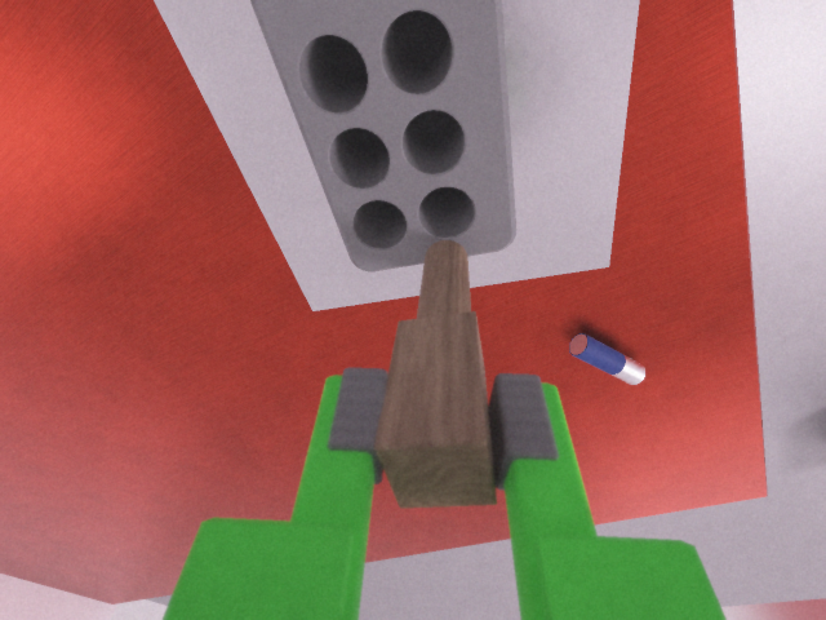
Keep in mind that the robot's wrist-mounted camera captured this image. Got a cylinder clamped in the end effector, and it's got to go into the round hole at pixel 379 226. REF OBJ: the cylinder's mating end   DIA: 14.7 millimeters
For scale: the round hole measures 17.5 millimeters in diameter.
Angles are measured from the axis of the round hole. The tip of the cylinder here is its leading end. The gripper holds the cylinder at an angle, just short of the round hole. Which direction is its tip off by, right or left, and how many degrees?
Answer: Right, 2.9 degrees
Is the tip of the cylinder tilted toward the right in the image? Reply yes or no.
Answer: yes
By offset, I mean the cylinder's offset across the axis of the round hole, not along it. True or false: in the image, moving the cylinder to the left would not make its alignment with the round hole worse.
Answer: True
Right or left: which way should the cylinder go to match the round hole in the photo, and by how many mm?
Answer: Left, 22.8 mm
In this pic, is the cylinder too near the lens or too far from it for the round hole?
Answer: Too far
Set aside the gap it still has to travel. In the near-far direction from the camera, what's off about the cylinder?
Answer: It's too far from the camera.
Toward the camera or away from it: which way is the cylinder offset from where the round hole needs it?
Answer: Away
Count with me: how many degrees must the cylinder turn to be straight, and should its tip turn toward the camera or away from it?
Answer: 6.4 degrees, toward the camera.
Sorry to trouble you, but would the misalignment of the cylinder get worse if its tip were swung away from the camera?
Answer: Yes
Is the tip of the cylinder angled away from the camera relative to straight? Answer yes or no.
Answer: yes
